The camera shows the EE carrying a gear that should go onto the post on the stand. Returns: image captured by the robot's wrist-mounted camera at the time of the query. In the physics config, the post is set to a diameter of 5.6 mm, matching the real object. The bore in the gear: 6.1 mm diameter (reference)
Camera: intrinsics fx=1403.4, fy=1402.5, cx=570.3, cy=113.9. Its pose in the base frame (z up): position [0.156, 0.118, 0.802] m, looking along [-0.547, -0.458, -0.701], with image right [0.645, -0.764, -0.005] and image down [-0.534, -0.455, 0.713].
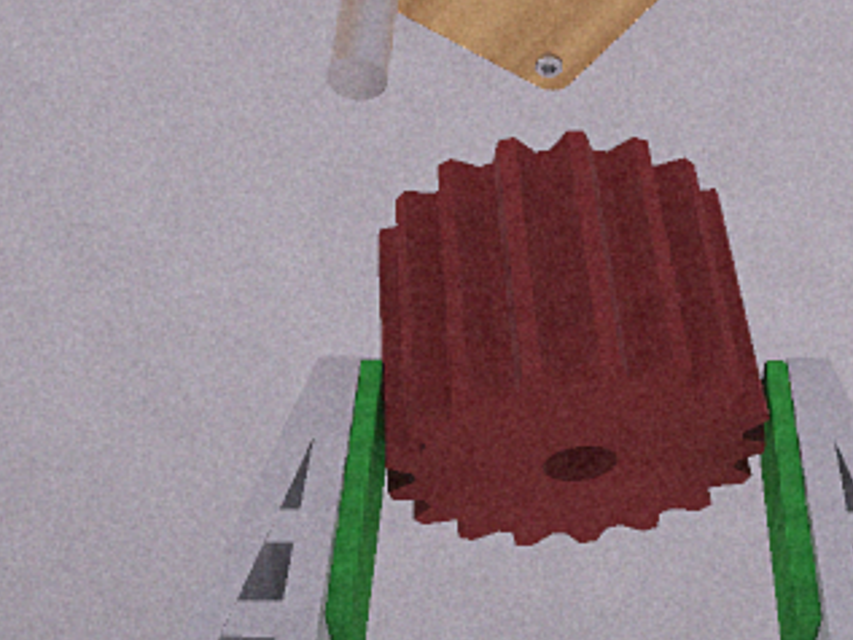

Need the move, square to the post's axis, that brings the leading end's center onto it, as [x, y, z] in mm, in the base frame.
[-4.7, 19.4, 0.0]
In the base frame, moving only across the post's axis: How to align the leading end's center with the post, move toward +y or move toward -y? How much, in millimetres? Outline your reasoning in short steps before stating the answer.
Move to the right ≈ -18.8 mm, along [0.55, -0.83, 0.00]
Move away from the viewer ≈ -6.8 mm, along [-0.83, -0.55, 0.00]
y: -18.8 × -0.83 + -6.8 × -0.55 = 19.3 mm
Answer: +y, 19.3 mm
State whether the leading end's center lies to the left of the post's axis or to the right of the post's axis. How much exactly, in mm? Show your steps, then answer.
Leading end at [551, 241], post at [357, 79]
Gap along the axis ≈ 11.7 mm
Pushed straight on, it lands at [553, 146]
Its miss has a component of 201.0 px to the right
Scale that way ≈ 10.71 px/mm
Offset = 201.0 / 10.71 = 18.8 mm
Answer: right, 18.8 mm
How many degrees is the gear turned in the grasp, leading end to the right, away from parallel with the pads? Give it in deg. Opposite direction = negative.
-7
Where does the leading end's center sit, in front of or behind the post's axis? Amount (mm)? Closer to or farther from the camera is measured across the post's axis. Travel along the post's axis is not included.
behind, 6.8 mm
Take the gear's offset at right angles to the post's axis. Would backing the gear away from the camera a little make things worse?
Yes
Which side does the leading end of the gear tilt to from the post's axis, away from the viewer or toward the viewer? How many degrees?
toward, 4 degrees
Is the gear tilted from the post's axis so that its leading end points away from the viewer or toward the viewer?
toward
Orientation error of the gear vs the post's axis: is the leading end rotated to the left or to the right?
left
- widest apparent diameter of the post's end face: 61 px
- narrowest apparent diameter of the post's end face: 43 px
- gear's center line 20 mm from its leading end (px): [577, 443]
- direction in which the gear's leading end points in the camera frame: [-0.11, -0.76, 0.64]
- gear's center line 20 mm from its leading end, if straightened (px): [547, 435]
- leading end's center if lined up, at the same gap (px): [341, 173]
